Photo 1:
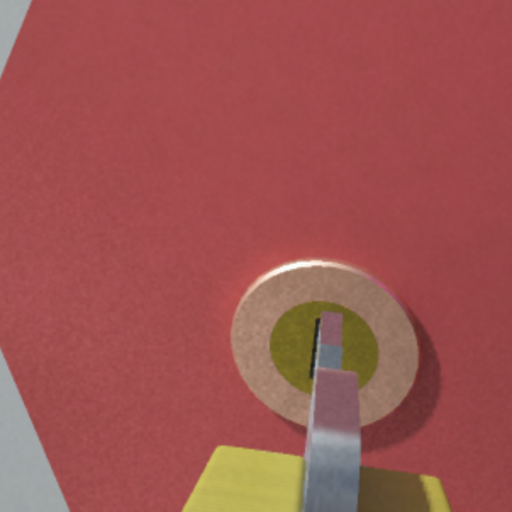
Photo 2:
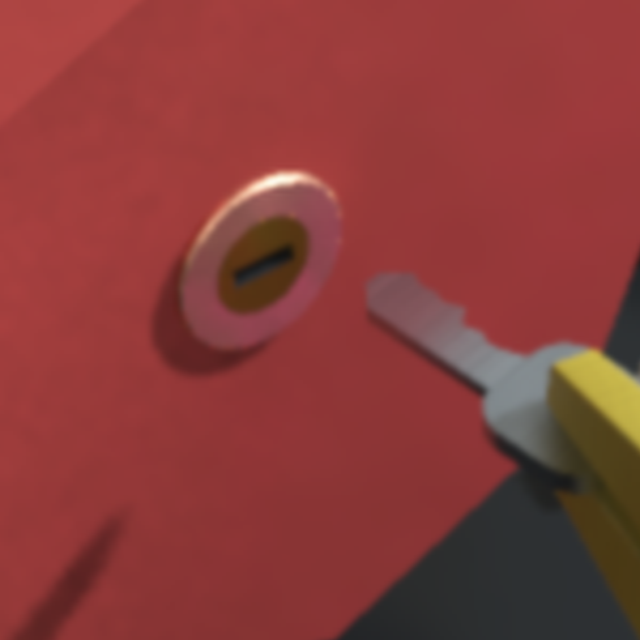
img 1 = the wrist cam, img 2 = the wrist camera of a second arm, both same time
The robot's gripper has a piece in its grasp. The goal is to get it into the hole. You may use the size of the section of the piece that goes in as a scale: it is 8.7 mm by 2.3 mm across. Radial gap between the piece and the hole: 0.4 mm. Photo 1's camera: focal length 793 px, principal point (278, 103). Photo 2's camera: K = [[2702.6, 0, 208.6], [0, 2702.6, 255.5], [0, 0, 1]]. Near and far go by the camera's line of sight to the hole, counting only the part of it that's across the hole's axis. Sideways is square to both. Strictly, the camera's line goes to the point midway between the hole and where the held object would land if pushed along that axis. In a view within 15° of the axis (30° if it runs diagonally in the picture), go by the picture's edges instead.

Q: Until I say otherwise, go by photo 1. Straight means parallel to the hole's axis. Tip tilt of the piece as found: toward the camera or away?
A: As found, the tip is tilted 10° away from the camera.
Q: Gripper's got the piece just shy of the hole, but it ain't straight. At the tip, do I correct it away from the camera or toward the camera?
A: Toward
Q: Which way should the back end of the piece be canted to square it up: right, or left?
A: It should be canted left.
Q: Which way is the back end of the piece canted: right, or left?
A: It's canted right.
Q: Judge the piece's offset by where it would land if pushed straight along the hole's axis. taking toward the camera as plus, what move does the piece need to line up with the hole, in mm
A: -9.1 mm
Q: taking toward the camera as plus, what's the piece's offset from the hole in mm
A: +9.1 mm
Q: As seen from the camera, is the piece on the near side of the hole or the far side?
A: near
